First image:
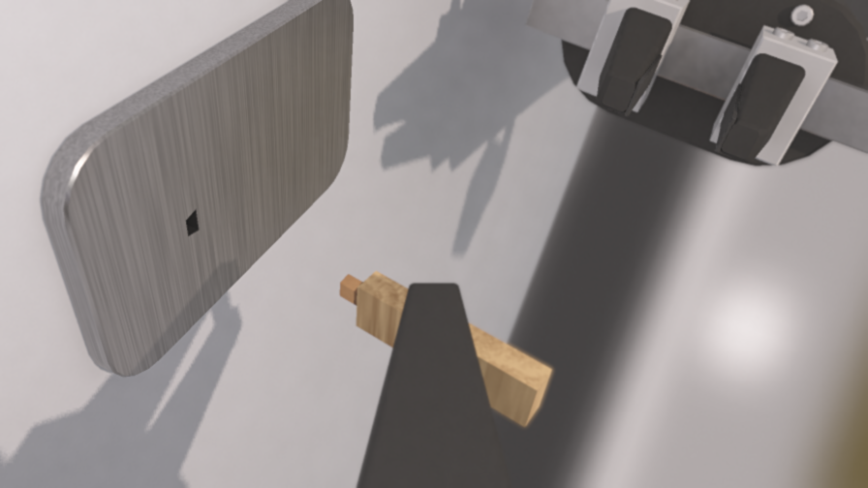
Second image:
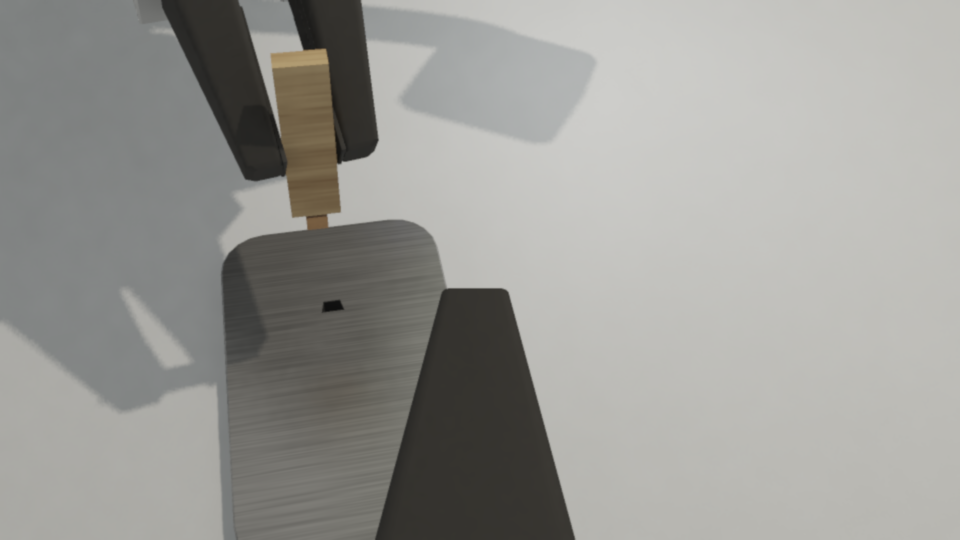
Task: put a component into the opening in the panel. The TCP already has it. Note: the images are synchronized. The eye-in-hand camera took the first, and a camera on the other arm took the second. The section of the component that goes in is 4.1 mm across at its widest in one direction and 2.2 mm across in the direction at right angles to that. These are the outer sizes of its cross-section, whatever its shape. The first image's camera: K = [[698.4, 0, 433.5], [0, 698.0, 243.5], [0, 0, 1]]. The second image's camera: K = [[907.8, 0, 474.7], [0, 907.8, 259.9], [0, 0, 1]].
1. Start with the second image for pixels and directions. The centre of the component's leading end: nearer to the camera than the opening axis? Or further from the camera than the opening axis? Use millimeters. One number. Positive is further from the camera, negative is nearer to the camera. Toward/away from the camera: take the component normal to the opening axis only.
-1
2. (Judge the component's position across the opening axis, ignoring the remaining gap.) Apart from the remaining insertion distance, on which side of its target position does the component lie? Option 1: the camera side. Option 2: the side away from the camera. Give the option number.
1
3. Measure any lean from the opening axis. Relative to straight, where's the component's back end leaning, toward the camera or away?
It's leaning away from the camera.
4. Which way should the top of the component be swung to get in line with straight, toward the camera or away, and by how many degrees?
Toward the camera, 9.4°
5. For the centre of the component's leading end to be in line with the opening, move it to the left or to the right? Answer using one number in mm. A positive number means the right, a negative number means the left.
1
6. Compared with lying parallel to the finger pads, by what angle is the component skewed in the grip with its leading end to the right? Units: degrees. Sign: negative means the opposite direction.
0.0
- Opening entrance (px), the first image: (192, 224)
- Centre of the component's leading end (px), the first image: (343, 285)
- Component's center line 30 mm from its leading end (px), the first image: (498, 375)
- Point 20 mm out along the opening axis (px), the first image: (290, 265)
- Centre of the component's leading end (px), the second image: (317, 225)
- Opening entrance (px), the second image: (332, 305)
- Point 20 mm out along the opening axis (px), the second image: (325, 250)
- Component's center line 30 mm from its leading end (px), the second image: (303, 93)
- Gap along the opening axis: 29 mm
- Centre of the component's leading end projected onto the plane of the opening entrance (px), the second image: (328, 311)
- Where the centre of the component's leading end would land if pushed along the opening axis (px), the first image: (197, 224)
